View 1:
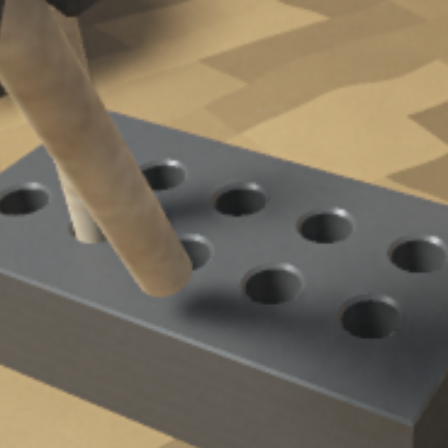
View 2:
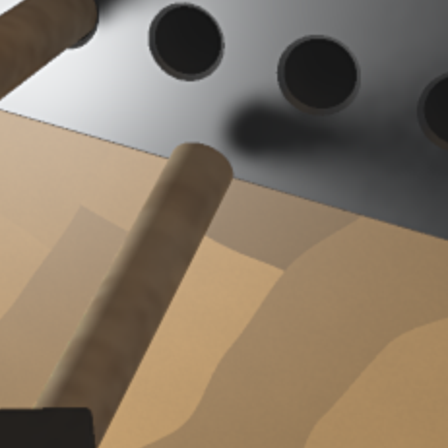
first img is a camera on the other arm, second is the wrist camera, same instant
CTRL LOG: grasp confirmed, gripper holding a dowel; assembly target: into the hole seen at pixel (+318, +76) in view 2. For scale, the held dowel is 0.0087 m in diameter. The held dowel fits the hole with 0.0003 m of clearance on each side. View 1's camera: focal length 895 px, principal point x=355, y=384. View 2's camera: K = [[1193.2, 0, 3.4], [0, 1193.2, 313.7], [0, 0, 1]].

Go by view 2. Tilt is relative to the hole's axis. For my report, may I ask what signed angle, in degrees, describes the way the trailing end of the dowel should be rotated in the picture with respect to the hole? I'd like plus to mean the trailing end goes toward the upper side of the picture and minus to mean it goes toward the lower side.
+20°
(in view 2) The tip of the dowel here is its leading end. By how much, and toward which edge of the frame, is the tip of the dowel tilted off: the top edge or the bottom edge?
20° toward the top edge
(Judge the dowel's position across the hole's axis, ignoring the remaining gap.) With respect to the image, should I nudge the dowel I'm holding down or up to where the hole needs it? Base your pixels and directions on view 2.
up
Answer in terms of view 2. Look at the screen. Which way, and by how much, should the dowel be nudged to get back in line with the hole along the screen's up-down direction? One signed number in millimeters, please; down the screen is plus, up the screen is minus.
-12 mm
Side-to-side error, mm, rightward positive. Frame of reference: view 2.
-12 mm
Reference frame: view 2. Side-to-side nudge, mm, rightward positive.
12 mm
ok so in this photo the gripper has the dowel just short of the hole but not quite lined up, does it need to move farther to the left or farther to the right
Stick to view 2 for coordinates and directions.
farther to the right
